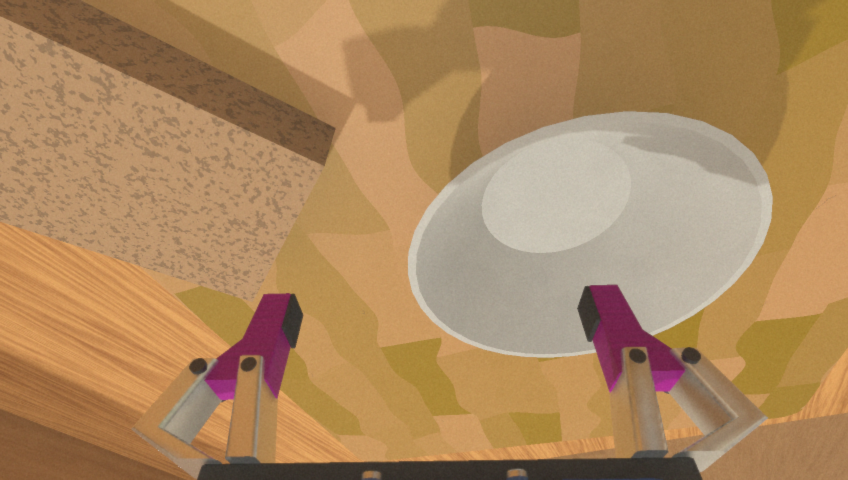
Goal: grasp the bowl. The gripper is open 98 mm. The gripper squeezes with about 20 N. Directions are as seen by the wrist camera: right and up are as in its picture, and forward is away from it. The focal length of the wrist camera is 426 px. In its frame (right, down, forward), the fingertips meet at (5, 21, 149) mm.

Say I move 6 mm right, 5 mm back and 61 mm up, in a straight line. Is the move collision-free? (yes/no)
no

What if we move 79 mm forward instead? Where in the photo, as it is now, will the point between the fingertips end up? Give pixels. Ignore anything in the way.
(433, 279)

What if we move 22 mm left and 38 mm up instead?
(374, 191)
